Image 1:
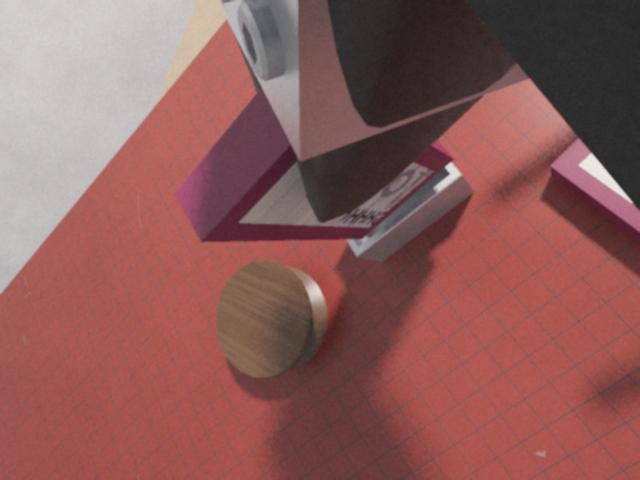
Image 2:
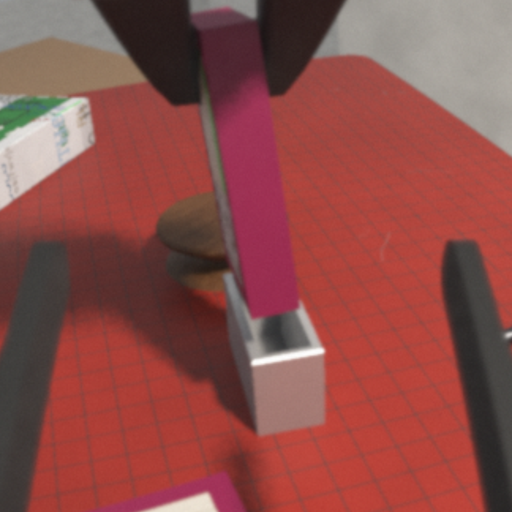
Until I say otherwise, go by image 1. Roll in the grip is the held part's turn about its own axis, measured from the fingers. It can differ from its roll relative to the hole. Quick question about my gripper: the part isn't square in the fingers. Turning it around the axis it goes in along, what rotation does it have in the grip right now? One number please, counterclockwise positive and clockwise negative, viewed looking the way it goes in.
5.4°
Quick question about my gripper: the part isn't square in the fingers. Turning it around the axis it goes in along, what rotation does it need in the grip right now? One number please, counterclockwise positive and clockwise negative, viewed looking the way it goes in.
-5.4°
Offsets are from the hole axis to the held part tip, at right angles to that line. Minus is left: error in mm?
4.9 mm
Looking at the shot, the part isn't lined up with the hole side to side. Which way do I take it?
Left
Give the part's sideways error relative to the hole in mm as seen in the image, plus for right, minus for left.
+4.9 mm
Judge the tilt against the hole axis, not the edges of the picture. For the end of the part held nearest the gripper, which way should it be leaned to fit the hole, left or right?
right
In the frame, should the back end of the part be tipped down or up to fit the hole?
up
